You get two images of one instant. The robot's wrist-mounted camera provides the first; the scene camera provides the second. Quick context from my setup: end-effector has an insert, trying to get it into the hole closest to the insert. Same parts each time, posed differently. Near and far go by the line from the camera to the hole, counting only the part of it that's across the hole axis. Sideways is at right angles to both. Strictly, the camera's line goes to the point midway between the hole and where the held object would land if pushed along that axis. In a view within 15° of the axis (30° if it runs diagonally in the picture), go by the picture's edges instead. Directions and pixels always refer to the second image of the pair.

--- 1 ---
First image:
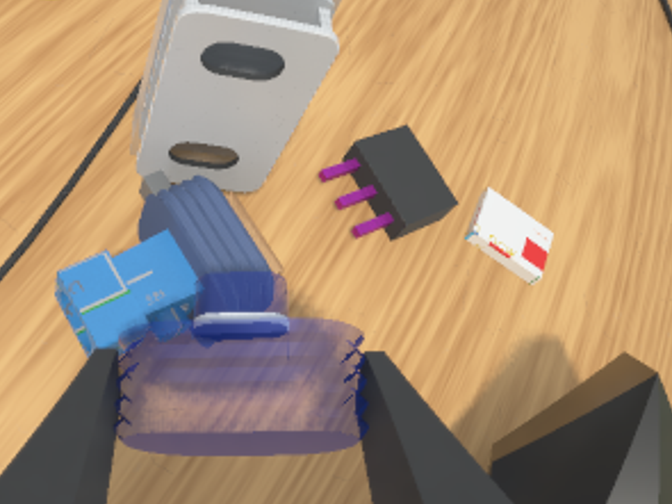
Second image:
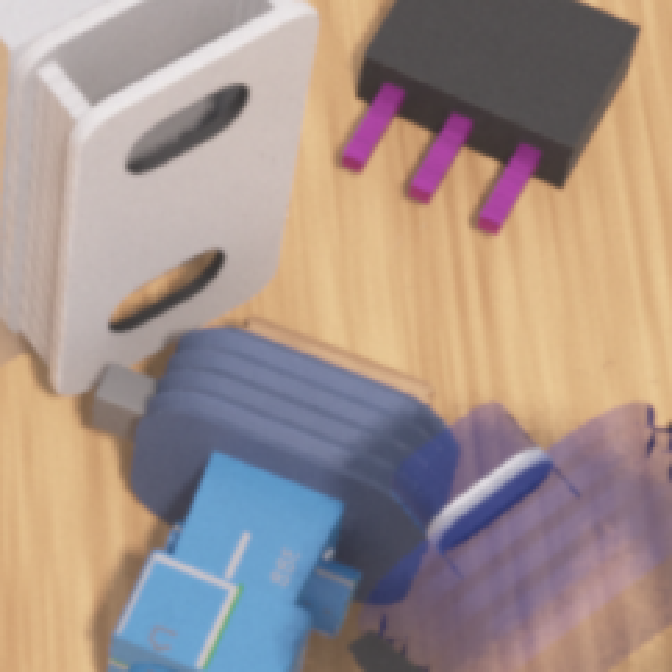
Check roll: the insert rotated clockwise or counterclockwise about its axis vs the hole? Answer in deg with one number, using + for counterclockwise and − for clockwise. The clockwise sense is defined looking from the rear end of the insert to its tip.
19
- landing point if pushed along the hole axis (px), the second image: [181, 127]
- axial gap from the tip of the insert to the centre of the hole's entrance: 0.061 m

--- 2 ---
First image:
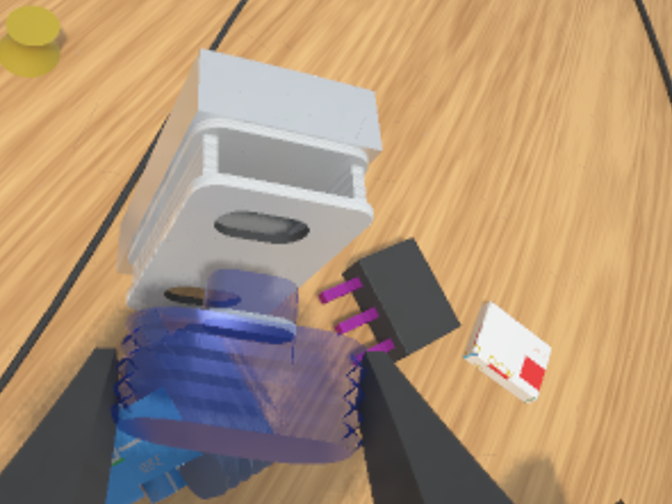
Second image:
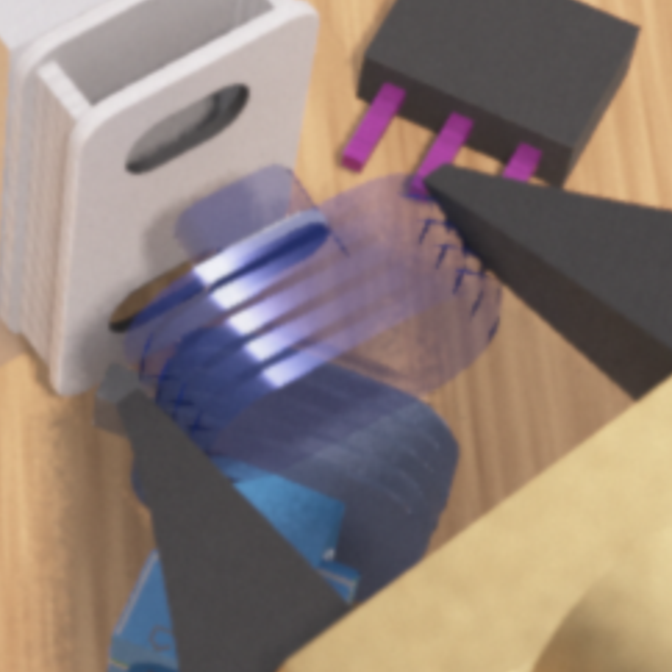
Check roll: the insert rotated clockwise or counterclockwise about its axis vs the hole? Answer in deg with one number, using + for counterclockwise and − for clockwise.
10
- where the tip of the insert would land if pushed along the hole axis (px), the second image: [169, 126]
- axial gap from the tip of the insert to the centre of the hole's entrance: 0.015 m

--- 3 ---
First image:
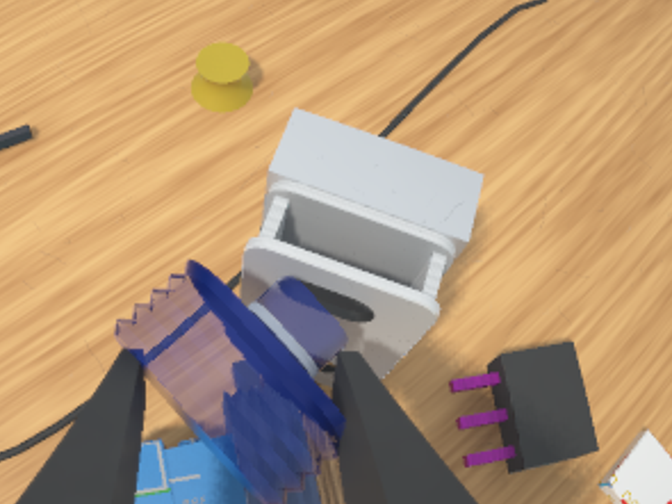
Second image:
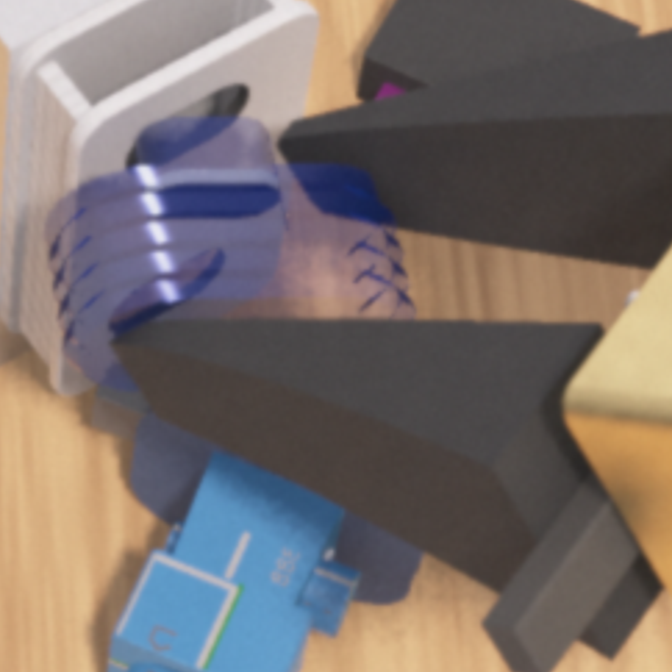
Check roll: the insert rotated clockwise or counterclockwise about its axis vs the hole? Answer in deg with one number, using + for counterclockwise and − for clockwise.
-8
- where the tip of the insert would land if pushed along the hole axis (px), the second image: [181, 111]
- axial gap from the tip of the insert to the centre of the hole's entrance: 0.005 m

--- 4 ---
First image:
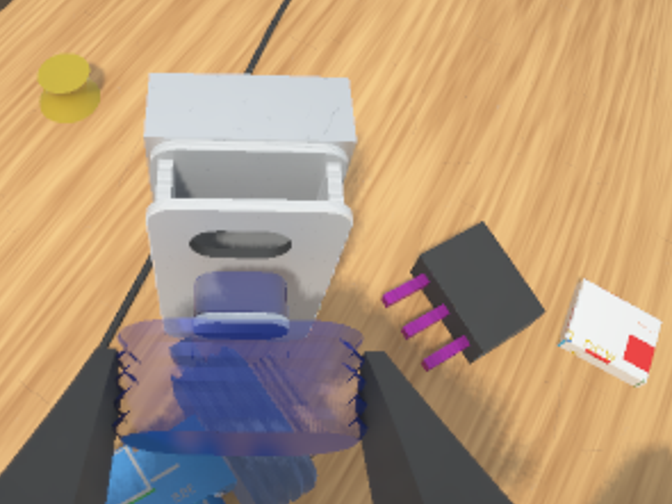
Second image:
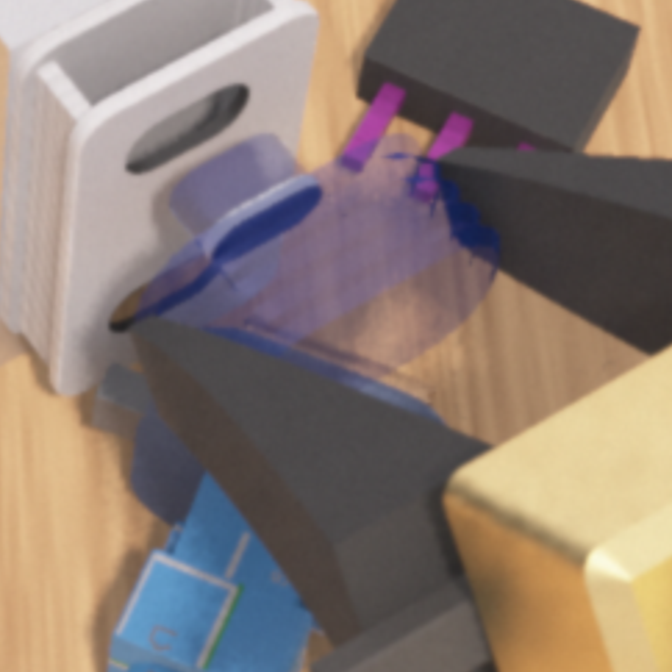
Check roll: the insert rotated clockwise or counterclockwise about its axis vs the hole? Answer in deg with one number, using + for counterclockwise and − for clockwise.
0
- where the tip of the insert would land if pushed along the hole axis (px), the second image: [187, 129]
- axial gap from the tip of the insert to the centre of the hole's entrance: 0.008 m

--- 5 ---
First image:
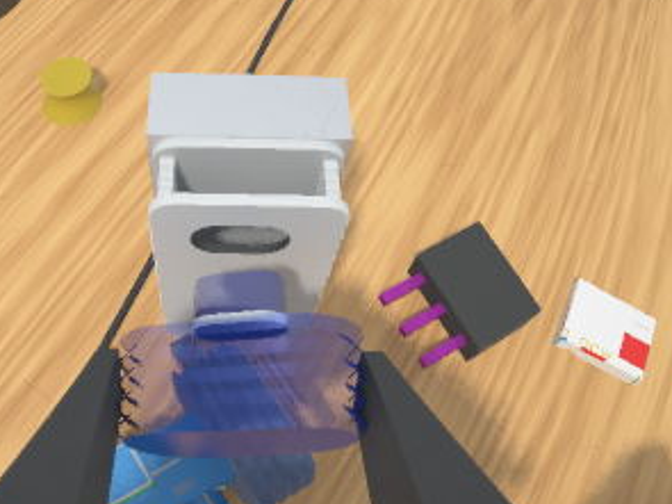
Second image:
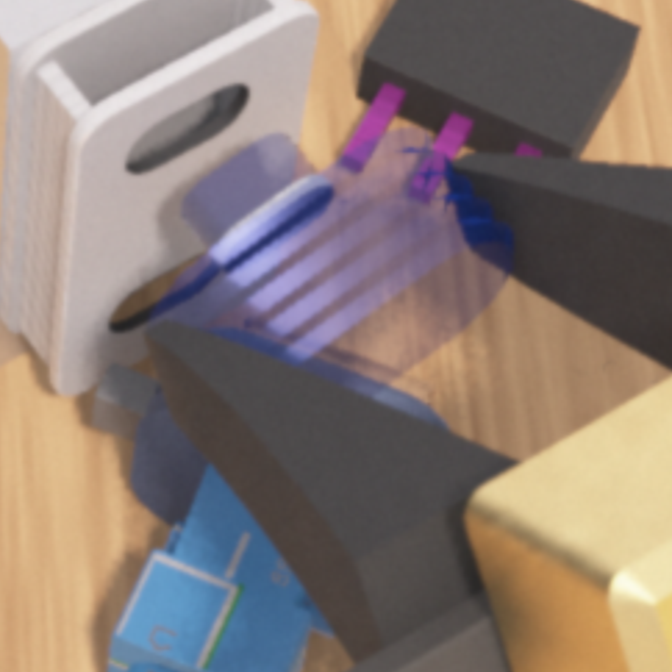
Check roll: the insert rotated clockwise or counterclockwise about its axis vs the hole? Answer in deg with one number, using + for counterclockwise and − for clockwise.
16
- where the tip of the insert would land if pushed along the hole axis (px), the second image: [188, 120]
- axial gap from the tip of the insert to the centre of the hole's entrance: 0.011 m
